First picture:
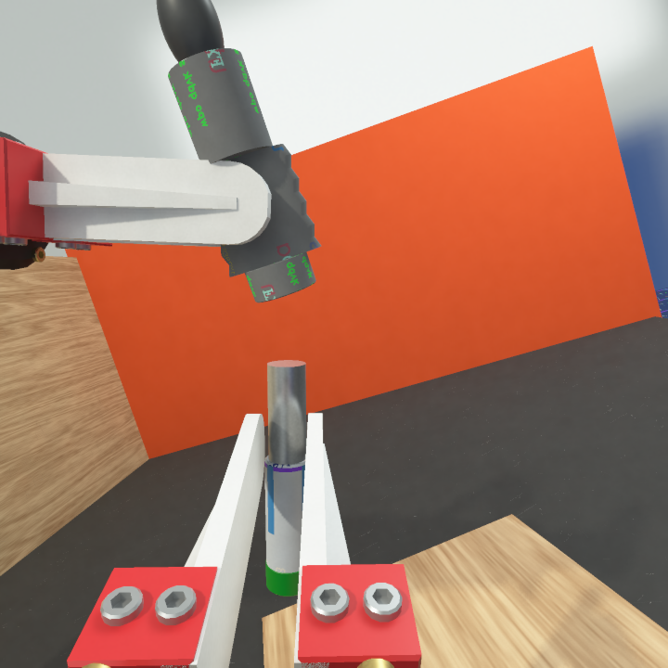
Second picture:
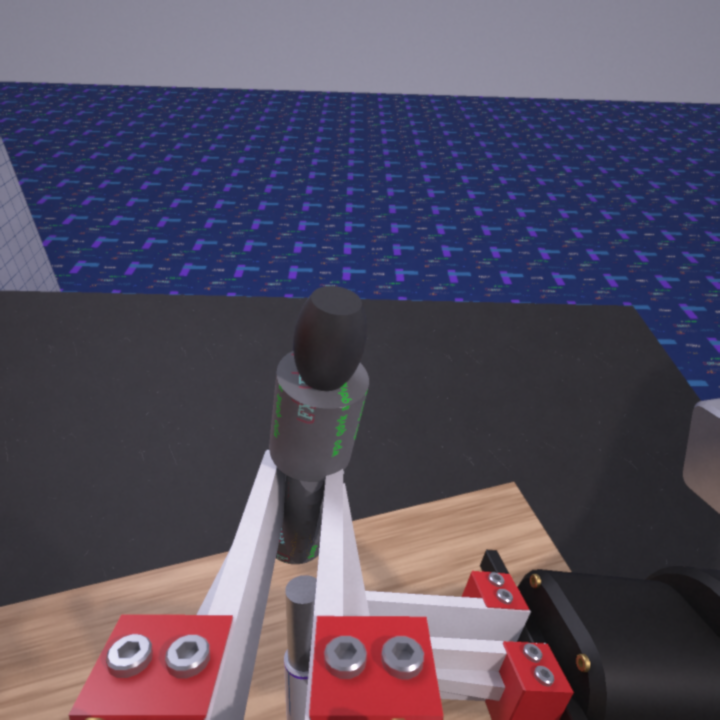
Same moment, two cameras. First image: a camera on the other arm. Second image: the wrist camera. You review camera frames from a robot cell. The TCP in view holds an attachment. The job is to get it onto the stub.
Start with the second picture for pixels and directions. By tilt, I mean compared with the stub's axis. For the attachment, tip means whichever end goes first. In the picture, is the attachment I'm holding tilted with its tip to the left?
Yes
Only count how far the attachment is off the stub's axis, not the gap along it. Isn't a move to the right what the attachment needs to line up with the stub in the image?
Yes
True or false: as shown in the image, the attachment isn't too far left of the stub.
False
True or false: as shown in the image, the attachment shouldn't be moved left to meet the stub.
True
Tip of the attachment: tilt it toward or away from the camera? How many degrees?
Toward, 18°
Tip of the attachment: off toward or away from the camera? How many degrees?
Away, 18°
